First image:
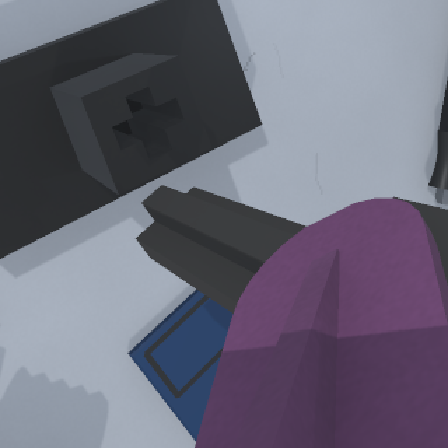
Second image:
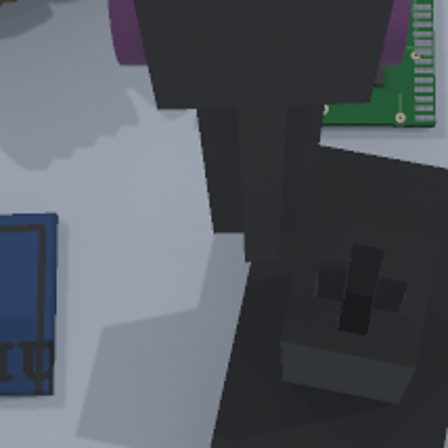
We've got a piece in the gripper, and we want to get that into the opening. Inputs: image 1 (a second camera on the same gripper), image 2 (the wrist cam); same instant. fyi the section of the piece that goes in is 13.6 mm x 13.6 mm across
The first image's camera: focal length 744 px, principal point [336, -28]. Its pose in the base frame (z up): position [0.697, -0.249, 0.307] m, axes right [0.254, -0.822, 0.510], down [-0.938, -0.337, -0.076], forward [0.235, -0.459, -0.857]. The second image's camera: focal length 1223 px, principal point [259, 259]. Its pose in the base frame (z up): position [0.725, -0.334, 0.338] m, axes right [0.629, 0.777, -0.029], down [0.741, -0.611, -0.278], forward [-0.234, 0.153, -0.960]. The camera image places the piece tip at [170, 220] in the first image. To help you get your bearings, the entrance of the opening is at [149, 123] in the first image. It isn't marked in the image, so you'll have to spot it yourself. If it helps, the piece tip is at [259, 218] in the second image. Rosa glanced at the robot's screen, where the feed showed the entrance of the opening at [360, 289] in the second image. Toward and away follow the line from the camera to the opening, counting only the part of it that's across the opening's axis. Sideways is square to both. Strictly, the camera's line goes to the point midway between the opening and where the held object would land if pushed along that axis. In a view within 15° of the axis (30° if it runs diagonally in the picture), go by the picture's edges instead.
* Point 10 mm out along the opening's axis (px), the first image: [164, 128]
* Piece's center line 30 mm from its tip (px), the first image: [235, 253]
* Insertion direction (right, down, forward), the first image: [-0.51, 0.08, 0.86]
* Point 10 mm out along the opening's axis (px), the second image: [364, 271]
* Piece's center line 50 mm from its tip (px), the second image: [259, 88]
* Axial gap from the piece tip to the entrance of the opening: 10.0 mm
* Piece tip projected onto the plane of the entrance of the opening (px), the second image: [261, 238]
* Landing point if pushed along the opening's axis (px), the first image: [154, 210]
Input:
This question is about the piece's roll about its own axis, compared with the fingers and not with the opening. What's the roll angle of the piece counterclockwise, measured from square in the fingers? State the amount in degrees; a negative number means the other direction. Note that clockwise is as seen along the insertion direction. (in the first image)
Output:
+2
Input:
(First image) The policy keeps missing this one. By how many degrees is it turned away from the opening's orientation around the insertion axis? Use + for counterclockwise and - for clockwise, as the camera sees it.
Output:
14°
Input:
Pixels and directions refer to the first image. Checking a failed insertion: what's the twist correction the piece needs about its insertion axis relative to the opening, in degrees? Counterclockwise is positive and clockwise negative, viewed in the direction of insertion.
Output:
-14°
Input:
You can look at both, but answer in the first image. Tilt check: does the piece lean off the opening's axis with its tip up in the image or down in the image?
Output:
Down
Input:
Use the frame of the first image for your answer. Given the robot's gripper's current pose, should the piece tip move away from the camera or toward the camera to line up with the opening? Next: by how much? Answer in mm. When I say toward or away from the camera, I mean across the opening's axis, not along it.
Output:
Toward, 9.7 mm
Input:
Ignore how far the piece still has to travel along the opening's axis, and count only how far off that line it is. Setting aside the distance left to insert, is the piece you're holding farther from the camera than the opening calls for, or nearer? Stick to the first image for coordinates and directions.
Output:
Farther
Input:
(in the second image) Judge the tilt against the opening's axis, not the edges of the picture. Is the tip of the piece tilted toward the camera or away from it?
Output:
away
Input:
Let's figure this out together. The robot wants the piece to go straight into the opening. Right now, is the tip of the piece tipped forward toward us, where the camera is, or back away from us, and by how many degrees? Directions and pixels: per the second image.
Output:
Back away from us, 2 degrees.
